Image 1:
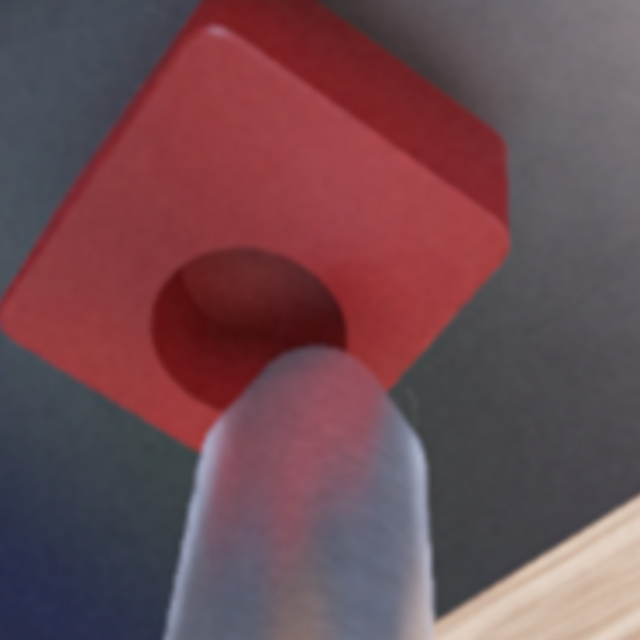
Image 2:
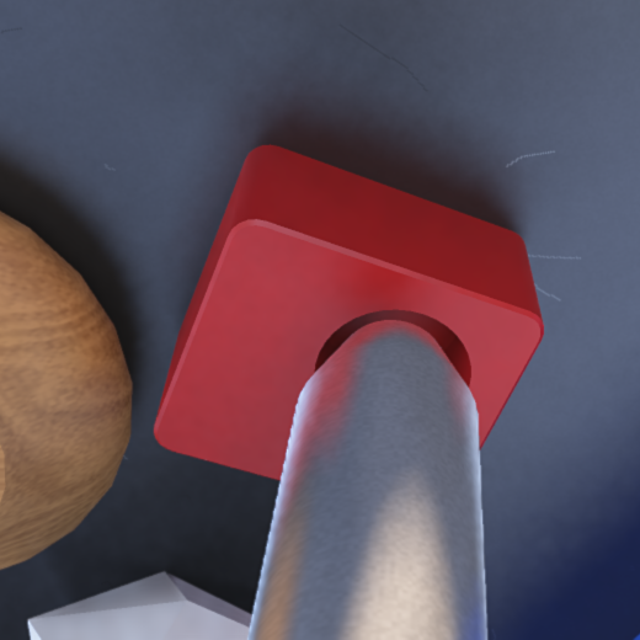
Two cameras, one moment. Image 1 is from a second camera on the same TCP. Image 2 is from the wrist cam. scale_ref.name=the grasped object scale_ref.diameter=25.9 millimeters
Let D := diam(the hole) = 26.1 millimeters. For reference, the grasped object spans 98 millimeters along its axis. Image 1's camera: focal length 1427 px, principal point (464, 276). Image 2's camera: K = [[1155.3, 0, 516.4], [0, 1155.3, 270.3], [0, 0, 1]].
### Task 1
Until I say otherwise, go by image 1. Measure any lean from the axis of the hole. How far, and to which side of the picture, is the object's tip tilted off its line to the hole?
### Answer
3.6° to the left
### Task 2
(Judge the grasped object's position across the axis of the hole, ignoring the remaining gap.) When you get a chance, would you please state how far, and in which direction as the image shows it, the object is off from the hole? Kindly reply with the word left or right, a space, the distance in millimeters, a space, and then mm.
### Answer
right 10.6 mm
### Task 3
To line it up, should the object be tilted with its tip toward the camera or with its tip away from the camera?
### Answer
Tilt it 3.1° with its tip toward the camera.
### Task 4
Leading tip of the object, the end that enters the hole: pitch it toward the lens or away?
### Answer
Toward the lens
